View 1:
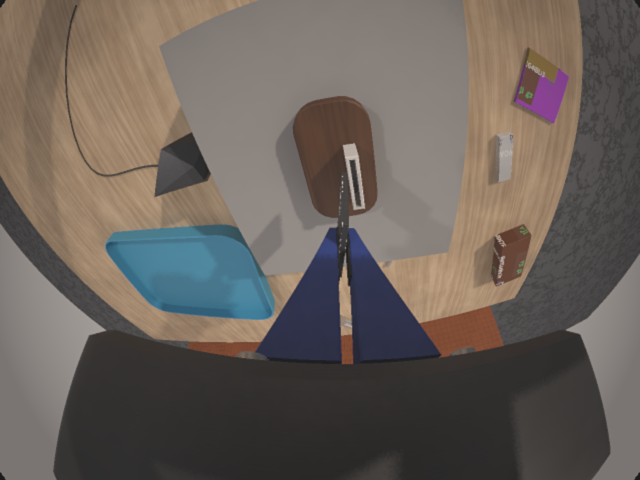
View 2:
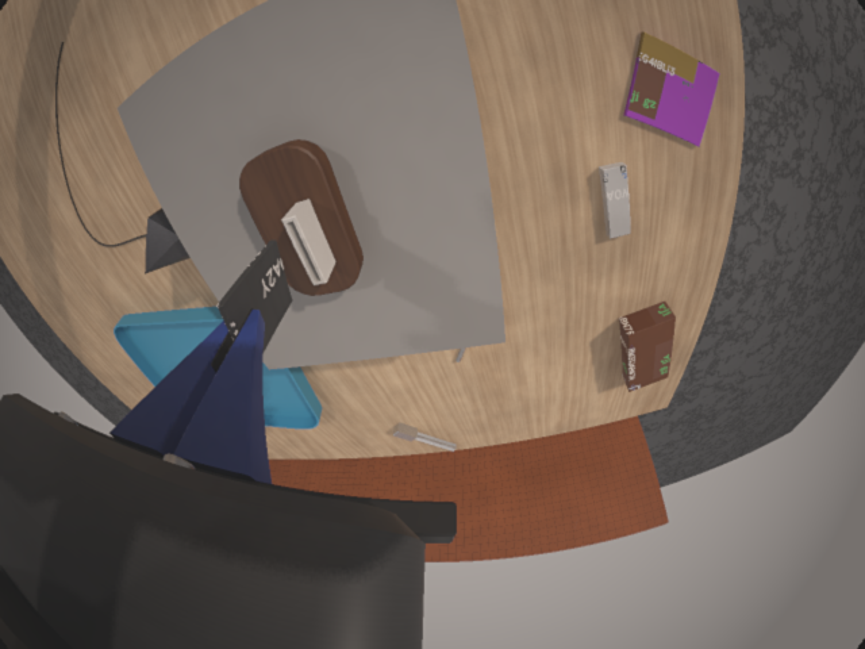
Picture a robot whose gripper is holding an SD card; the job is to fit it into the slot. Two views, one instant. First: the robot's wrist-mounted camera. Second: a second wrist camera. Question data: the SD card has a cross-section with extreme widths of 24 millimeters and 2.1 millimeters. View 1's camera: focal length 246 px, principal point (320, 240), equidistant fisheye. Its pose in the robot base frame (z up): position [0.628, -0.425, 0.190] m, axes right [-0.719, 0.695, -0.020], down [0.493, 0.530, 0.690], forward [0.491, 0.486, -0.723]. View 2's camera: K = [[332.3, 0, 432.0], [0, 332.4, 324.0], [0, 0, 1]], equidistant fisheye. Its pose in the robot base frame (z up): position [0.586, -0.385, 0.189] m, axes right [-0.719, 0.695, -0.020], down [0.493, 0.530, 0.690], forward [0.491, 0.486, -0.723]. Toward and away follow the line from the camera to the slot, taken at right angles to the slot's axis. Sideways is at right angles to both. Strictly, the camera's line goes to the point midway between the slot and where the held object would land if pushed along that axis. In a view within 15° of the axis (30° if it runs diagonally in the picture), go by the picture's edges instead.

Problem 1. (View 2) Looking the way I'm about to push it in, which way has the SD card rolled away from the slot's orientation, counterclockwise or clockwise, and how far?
Clockwise, 13.1°.
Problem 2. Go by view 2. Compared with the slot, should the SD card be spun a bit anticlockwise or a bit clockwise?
anticlockwise
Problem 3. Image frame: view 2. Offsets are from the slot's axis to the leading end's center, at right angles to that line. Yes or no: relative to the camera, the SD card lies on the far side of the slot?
Yes
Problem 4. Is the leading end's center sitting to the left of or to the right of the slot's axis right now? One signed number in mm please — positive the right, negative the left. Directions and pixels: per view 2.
-3.2
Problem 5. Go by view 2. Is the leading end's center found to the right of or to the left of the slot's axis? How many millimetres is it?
3.2 mm left
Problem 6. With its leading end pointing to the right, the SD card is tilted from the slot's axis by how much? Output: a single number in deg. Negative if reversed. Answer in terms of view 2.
3.0
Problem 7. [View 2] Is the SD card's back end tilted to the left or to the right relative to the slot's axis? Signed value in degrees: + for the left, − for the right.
3.0
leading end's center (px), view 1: (342, 198)
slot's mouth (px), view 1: (355, 184)
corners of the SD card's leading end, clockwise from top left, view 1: (341, 172), (347, 172), (342, 221), (337, 220)
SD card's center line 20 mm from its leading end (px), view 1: (342, 229)
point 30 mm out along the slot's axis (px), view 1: (364, 230)
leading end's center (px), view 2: (282, 271)
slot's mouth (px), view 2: (304, 253)
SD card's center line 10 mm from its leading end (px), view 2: (269, 290)
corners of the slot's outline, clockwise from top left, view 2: (286, 223), (293, 221), (321, 280), (315, 282)
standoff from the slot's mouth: 7.3 mm
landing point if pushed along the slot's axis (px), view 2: (289, 259)
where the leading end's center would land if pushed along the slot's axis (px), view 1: (341, 188)
